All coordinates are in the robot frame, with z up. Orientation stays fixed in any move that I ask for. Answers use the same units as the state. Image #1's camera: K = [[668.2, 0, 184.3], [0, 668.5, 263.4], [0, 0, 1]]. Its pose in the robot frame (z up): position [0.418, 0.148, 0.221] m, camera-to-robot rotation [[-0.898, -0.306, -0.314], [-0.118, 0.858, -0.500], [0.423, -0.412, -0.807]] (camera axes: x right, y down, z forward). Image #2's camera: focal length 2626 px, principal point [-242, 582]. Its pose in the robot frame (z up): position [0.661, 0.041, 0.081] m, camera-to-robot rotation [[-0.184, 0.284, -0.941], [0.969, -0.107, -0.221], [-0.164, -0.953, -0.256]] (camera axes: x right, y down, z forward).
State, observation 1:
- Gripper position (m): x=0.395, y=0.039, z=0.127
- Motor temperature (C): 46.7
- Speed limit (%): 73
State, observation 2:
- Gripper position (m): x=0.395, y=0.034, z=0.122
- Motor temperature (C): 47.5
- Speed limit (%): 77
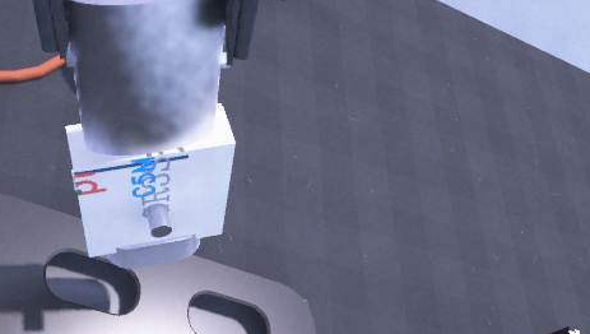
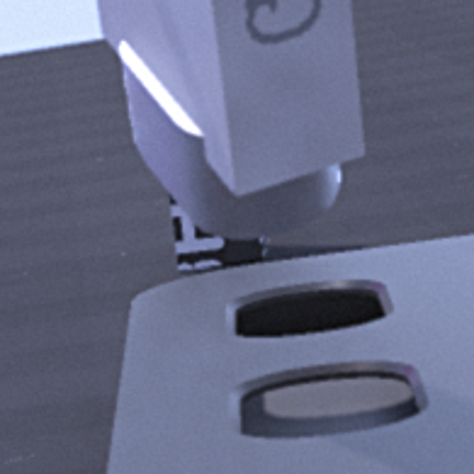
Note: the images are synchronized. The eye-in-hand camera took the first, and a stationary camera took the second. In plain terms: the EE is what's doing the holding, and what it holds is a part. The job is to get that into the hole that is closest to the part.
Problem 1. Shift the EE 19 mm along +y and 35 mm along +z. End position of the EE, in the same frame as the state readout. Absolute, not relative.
x=0.395, y=0.053, z=0.157
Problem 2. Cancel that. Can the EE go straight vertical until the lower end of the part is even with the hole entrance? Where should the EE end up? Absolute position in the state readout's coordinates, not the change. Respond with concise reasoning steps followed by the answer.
Now at x=0.395, y=0.034, z=0.122
Move by x=0.000, y=0.000, z=-0.025
x: 0.395 + 0.000 = 0.395
y: 0.034 + 0.000 = 0.034
z: 0.122 - 0.025 = 0.097
Answer: x=0.395, y=0.034, z=0.097
